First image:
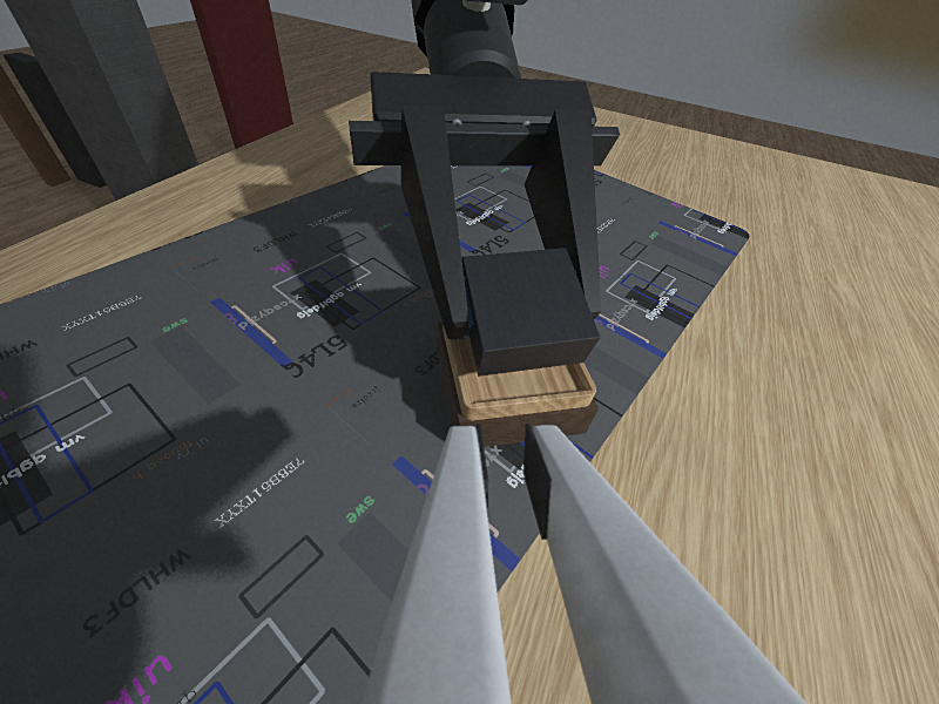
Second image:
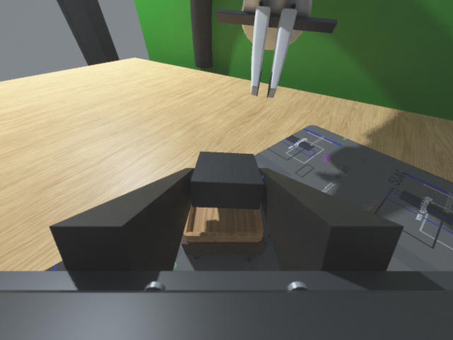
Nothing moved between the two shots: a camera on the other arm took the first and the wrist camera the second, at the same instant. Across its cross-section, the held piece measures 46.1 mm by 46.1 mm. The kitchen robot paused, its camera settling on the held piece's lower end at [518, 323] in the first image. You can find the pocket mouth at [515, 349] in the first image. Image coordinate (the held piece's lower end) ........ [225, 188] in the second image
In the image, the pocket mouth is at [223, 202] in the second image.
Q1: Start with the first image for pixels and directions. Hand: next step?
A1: Tilt the held piece's upper end 3° to the left and 13° further from the camera, pivoting on its lower end. Then slide it straight in.

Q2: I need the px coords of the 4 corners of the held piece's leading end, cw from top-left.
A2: [459, 287], [553, 278], [583, 363], [477, 376]

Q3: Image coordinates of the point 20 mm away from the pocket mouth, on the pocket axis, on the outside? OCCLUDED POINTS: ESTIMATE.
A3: [523, 318]

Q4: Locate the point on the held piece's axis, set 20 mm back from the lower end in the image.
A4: [527, 296]

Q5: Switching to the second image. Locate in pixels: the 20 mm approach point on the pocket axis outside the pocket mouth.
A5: [223, 187]

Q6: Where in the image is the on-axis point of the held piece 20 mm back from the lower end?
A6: [227, 166]

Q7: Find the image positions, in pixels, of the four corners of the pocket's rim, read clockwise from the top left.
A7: [197, 180], [250, 180], [257, 230], [188, 230]

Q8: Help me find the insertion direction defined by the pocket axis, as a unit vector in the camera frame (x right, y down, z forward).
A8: [0.00, 0.73, 0.68]

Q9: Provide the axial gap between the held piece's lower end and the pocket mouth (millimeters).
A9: 17.5 mm

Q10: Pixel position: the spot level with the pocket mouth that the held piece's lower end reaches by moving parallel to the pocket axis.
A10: [225, 201]

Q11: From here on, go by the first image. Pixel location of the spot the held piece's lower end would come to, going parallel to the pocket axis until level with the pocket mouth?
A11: [512, 350]
